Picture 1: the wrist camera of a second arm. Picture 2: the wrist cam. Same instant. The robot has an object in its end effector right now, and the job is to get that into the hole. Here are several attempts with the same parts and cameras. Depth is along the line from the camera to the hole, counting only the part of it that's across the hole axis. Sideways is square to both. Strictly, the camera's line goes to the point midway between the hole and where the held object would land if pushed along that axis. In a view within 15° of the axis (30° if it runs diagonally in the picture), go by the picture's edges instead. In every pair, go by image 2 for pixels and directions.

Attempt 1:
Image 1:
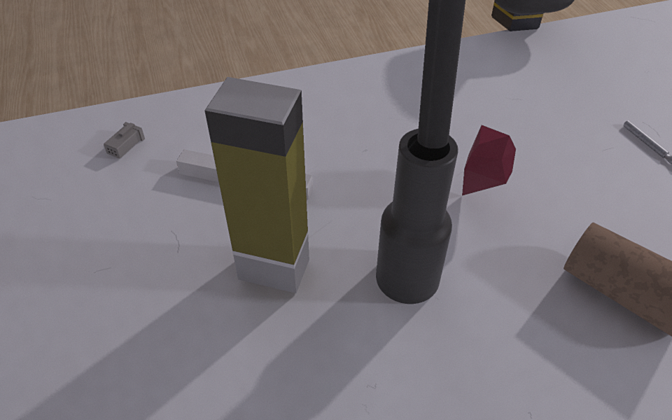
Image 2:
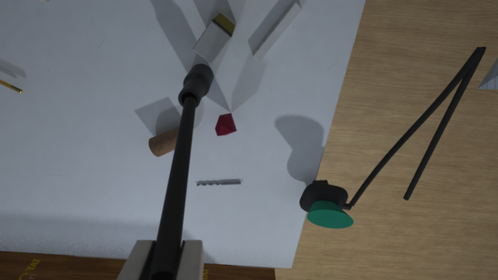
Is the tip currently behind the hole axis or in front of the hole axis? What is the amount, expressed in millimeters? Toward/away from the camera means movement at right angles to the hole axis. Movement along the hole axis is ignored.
1 mm behind
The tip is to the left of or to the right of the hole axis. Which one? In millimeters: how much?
2 mm right
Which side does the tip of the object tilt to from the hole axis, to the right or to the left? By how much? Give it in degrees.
7.0 degrees left
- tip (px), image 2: [190, 102]
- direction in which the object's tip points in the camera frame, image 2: [-0.13, -0.52, 0.85]

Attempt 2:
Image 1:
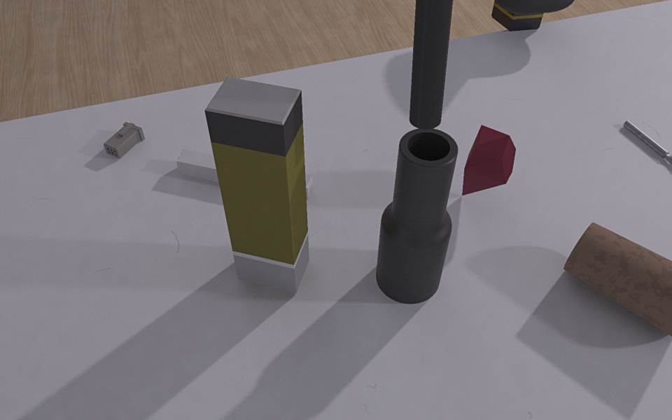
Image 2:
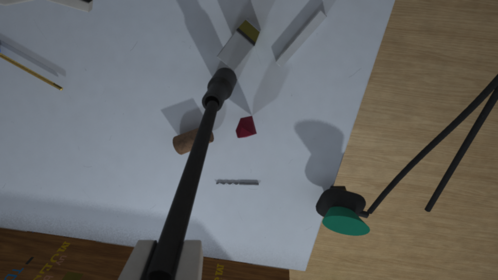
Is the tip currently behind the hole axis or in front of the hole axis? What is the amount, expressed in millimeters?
2 mm in front
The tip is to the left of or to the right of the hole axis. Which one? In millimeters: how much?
2 mm right
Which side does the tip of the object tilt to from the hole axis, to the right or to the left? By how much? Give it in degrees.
4.5 degrees left
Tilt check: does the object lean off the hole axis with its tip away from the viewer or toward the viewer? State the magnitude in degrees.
3.0 degrees away
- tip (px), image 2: [212, 105]
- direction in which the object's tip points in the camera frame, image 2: [0.00, -0.50, 0.87]

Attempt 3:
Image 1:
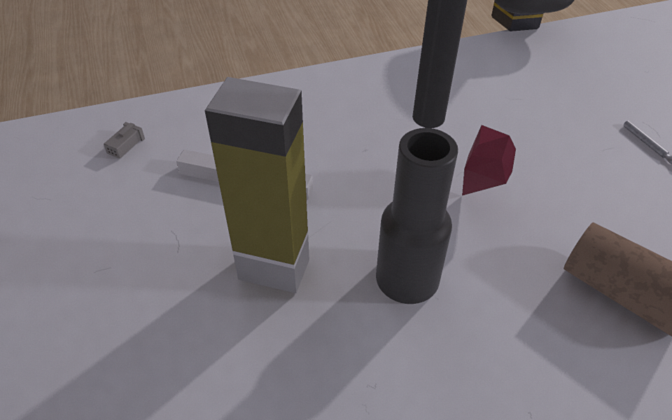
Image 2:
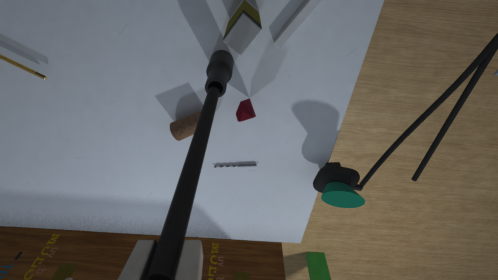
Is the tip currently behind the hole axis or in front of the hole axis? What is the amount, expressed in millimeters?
2 mm in front
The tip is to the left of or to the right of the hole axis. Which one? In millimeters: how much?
1 mm left
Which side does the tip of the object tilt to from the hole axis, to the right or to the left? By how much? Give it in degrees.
0.7 degrees right
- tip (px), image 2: [213, 92]
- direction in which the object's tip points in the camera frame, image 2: [0.01, -0.57, 0.82]

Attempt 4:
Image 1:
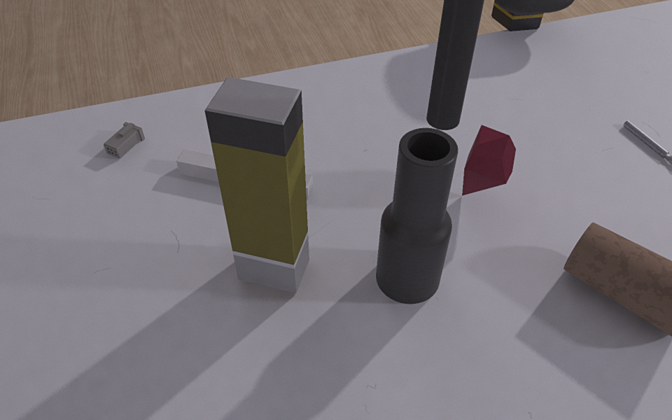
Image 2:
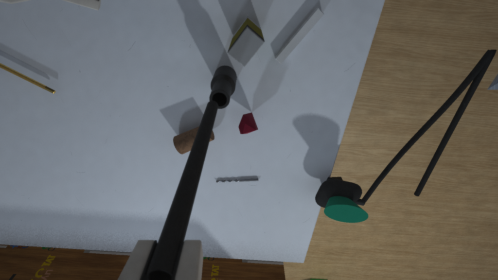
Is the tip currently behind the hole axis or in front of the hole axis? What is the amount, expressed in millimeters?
2 mm behind
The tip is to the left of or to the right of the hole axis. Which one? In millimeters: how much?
4 mm left
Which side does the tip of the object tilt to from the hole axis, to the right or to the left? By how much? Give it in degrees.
0.0 degrees
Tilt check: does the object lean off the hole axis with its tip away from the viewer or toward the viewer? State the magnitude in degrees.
0.0 degrees
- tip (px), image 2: [212, 105]
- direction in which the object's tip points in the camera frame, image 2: [0.00, -0.50, 0.87]

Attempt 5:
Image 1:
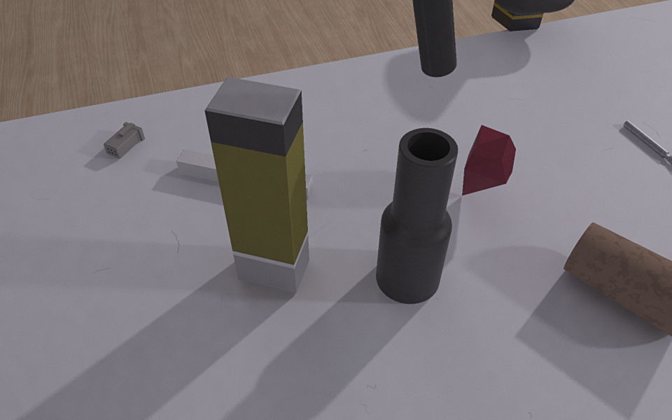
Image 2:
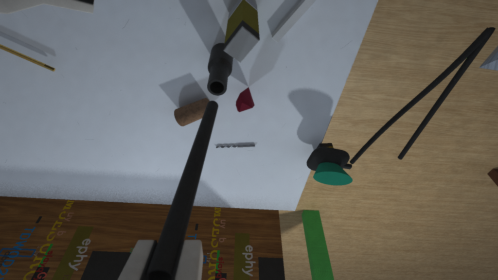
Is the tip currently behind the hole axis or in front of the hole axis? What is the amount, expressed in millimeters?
1 mm in front
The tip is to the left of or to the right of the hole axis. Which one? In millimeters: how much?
1 mm left
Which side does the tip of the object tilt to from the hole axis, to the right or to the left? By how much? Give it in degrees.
3.1 degrees right
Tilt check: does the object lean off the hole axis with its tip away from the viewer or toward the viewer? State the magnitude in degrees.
13.4 degrees away
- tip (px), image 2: [212, 105]
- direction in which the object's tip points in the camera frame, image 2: [0.00, -0.50, 0.87]
